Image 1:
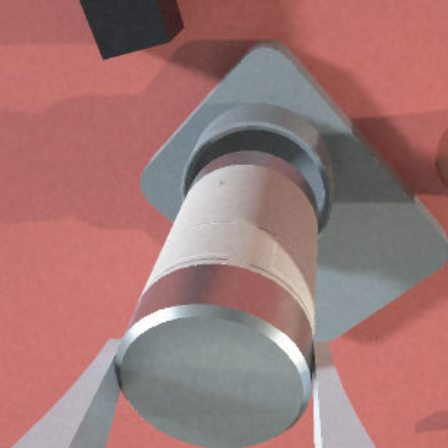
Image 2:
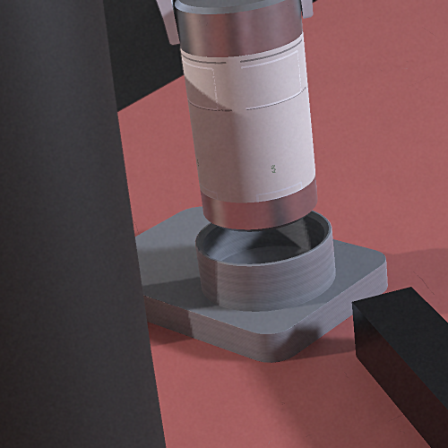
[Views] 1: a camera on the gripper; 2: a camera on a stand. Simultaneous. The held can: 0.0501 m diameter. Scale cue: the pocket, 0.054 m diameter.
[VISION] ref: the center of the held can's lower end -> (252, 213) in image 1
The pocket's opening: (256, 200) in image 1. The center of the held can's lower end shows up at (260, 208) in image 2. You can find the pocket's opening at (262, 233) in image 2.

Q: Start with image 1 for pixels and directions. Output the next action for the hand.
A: It's lined up and straight, so push it straight in.
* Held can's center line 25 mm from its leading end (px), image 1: (245, 246)
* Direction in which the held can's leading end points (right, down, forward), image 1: [0.08, -0.65, 0.76]
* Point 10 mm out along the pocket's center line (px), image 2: (260, 213)
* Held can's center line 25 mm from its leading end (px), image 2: (254, 155)
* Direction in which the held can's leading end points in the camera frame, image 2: [0.14, 0.86, 0.49]
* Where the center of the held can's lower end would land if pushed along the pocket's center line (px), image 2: (263, 233)
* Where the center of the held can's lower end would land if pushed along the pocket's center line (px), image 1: (256, 199)
